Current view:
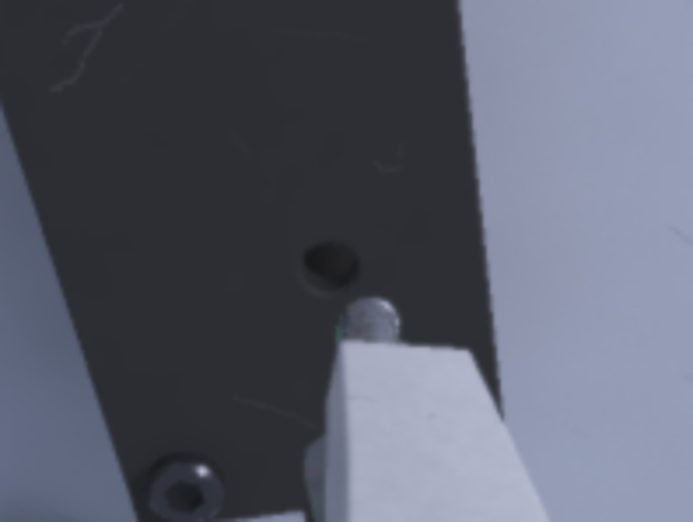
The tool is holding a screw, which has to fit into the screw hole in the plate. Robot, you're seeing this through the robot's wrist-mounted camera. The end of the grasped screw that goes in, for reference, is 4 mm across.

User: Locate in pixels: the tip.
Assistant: (368, 324)

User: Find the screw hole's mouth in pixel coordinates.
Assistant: (328, 269)

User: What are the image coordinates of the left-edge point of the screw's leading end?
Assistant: (337, 326)

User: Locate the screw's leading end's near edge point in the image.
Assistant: (367, 296)

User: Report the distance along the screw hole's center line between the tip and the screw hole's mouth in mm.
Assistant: 19 mm

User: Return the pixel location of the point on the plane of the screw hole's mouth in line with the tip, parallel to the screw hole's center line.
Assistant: (358, 191)

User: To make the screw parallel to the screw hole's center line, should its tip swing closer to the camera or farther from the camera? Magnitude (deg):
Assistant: Can't tell exactly from this view: somewhere between 26 degrees closer and 3 degrees farther. A closer look or another angle would help.

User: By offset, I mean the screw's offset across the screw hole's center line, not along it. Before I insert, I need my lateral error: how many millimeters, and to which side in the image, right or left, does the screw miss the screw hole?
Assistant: 3 mm, right

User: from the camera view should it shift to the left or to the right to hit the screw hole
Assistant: to the left

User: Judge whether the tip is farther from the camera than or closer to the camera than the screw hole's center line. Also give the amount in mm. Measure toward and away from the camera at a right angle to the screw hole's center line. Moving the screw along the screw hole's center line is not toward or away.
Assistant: closer, 6 mm

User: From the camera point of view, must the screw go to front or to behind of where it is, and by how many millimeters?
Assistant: To behind, 6 mm
